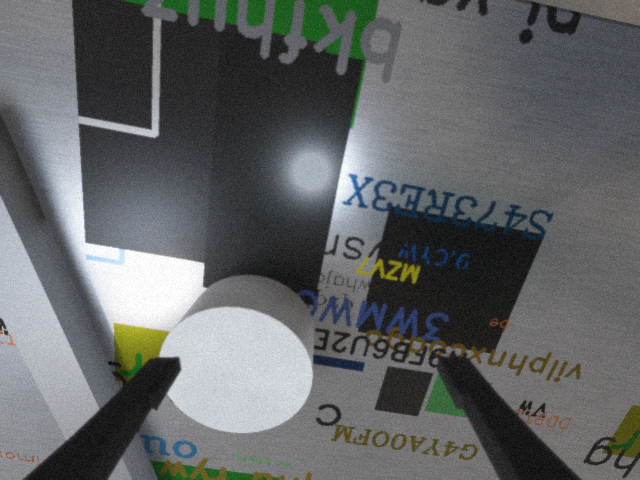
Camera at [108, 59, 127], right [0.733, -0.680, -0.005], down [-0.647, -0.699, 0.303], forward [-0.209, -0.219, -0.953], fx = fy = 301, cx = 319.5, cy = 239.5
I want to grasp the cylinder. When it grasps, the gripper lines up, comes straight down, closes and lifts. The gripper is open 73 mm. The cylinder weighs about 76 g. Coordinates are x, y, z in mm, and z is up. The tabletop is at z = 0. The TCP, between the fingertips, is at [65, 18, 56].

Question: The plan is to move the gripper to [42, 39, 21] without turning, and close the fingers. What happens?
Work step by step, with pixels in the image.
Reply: Open fingertips: [141, 303] and [325, 303]
Their height above the table: 21 mm
Way in: clear.
The fingers overlap it by 7 mm from their tips.
They only catch its edge, so the first finger pushes it aside.
Answer: A finger catches its edge, and pushes it aside.

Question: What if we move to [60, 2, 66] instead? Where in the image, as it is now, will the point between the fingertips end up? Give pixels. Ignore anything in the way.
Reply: [332, 435]

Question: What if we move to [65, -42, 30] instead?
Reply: [412, 409]

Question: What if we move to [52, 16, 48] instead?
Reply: [284, 371]

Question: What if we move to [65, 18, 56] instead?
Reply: [308, 362]

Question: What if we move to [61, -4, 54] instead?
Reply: [348, 409]
